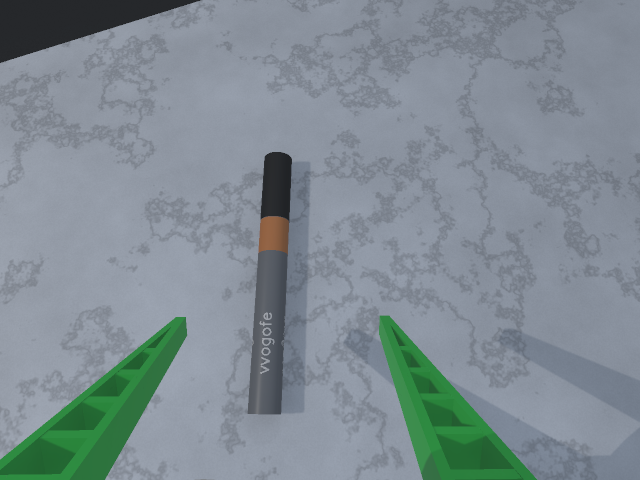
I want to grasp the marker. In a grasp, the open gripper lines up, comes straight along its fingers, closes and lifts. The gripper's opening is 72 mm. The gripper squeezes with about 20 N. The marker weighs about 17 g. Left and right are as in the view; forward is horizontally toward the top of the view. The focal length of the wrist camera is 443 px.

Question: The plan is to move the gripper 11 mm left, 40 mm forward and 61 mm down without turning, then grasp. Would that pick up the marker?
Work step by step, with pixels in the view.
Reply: Open fingertips: [203, 269] and [338, 268]
Their height above the table: 9 mm
Way in: clear.
The fingers overlap it by 11 mm from their tips.
Width at the pads: 15 mm
Once gripped, the pads press on it head-on.
Weight: about 17 g
Center of mass: [272, 272]
The pads can hold that.
Answer: Yes

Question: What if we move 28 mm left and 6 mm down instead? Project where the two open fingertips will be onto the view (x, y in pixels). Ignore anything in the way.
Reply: [116, 328] and [303, 327]

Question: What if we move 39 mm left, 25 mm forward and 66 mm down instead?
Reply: [151, 299] and [287, 298]

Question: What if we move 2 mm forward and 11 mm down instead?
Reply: [194, 325] and [375, 324]

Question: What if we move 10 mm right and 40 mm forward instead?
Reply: [222, 228] and [400, 227]

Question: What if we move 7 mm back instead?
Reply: [184, 344] and [380, 343]

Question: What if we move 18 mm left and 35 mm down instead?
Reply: [166, 339] and [328, 338]

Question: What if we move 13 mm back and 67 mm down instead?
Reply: [219, 375] and [362, 374]

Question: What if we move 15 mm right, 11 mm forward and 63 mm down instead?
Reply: [251, 325] and [391, 324]
